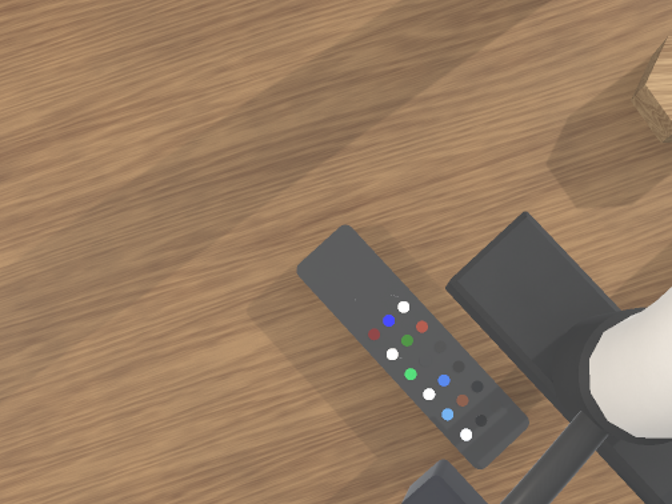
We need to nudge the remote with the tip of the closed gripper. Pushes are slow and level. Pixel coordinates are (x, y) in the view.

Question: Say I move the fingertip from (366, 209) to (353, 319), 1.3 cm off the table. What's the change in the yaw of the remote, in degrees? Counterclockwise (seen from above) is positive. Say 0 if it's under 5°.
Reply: 28
